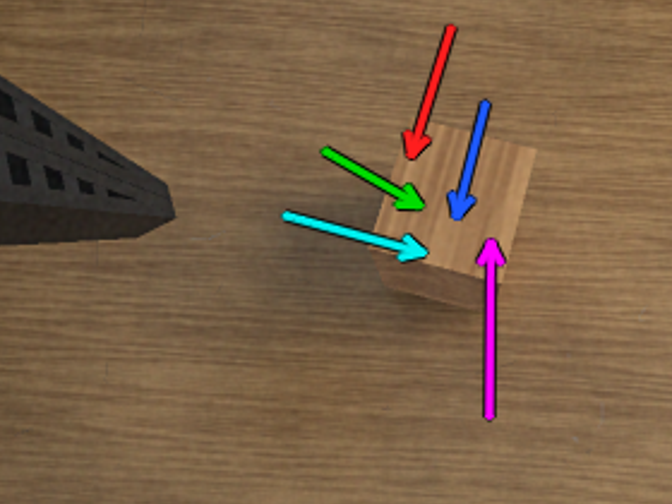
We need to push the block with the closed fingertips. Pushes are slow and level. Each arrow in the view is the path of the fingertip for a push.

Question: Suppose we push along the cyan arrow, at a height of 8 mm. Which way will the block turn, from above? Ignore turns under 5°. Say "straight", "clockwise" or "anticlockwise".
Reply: anticlockwise
